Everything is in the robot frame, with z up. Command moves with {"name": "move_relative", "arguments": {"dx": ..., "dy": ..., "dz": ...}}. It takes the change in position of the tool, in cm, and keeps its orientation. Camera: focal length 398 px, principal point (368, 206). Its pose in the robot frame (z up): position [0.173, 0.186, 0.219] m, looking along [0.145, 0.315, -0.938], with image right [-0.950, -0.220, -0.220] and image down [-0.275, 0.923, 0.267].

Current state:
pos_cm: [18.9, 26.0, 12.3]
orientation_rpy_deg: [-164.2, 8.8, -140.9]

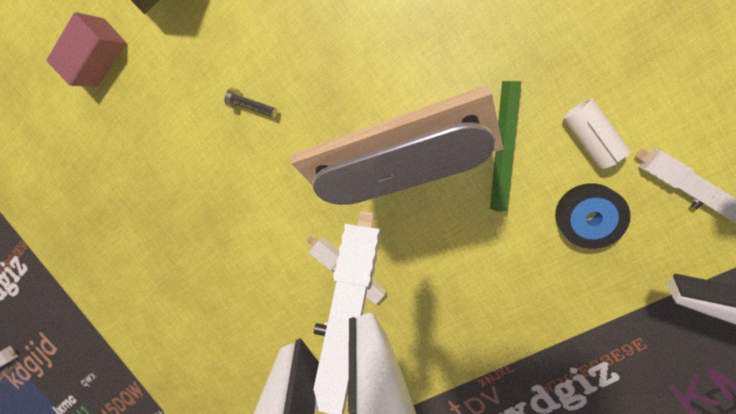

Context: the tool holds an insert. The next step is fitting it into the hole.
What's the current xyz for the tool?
[18.9, 26.0, 12.3]
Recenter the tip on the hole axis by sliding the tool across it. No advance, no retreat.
{"name": "move_relative", "arguments": {"dx": -0.6, "dy": -0.4, "dz": 0.0}}
